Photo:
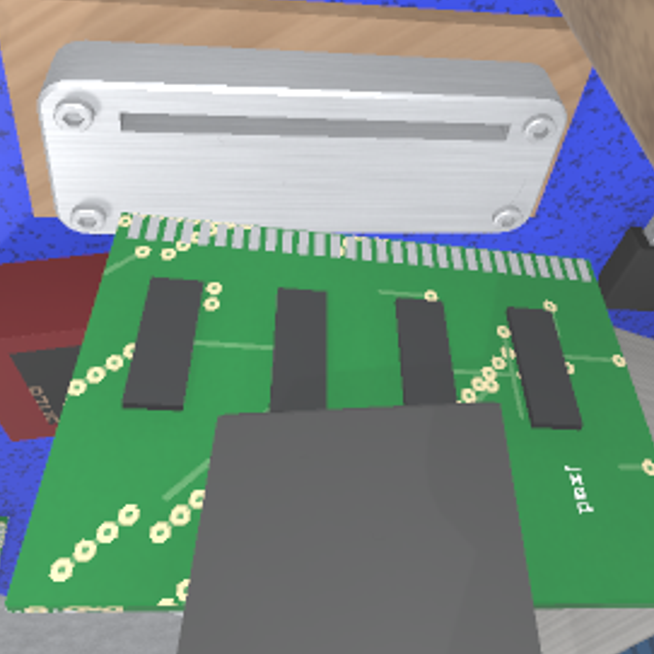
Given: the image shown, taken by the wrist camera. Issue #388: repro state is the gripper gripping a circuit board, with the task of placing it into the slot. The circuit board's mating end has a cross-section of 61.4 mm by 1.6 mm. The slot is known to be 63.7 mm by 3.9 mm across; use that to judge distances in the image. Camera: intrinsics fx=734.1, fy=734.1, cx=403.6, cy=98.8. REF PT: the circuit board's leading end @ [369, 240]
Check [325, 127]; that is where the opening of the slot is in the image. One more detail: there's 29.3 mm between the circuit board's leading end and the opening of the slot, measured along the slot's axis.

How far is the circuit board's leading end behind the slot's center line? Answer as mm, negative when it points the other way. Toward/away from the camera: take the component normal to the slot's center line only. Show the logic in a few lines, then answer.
Leading end at [369, 240], slot at [325, 127]
Gap along the axis ≈ 29.3 mm
Pushed straight in, it lands at [349, 100]
Its miss has a component of 24.1 px toward the viewer
Scale that way ≈ 4.73 px/mm
Offset = 24.1 / 4.73 = 5.1 mm
Answer: -5.1
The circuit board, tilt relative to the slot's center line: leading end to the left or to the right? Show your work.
Leading end at [369, 240]
20 mm back along its center line: [377, 381]
If it were straight, that would be at [390, 381]
The difference has a component of 12.8 px to the left
At about 9.23 px/mm, that's 12.8 / 9.23 = 1.4 mm
Its tail end leans asin(1.4 / 20) = 4° that way, so its leading end points to the right
Answer: right
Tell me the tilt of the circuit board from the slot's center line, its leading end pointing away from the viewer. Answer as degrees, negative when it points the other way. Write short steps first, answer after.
If it were straight, the circuit board would be seen about 50° from end-on
It's seen about 49° from end-on
Its tail end leans 50 - 49 = 1° toward the viewer, so its leading end points away from the viewer
Answer: 1
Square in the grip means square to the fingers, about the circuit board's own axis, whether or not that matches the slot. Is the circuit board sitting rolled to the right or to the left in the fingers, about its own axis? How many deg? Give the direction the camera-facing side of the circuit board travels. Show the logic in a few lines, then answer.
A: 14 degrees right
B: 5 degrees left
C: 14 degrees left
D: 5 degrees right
Across its leading end, its midline runs from [130, 216] to [579, 261]
Square in the fingers, that would run from [137, 255] to [594, 225]
So it's rolled about 14° to the right
Answer: A
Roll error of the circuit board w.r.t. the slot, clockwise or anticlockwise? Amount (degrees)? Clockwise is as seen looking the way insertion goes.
clockwise, 4 degrees
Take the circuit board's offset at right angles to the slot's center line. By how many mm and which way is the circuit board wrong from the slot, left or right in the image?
4.4 mm right
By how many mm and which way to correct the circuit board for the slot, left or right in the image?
4.4 mm left
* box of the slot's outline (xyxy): [119, 112, 511, 141]
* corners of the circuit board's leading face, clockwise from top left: [130, 212], [582, 257], [577, 265], [130, 221]
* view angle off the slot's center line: 41 degrees
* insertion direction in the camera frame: [-0.15, -0.62, 0.77]
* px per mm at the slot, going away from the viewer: 4.6
